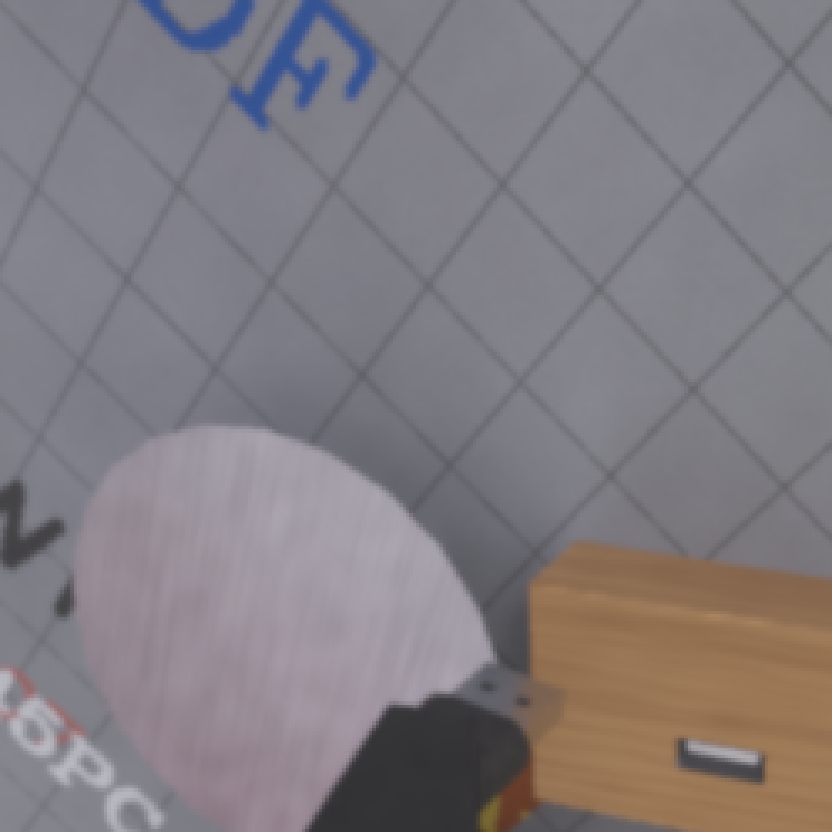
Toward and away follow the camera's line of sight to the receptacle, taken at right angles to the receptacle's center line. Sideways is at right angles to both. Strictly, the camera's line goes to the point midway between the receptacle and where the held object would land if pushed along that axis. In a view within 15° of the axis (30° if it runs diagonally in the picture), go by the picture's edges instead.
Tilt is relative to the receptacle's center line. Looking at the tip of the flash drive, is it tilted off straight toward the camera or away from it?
Toward

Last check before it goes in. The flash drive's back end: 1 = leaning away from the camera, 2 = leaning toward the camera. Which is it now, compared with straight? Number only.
1

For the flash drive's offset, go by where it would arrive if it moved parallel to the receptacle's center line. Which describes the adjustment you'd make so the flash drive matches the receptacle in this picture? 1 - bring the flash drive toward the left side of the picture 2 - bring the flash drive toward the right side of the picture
2

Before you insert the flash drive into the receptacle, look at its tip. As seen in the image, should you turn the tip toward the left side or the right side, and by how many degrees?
The left side, 3.9 degrees

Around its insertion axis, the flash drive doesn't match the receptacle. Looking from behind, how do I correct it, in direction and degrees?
Counter-clockwise by 8.9°

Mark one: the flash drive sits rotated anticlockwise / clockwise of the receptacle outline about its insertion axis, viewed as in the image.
clockwise

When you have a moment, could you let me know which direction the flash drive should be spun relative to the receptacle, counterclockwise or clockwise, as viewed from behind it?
Counterclockwise
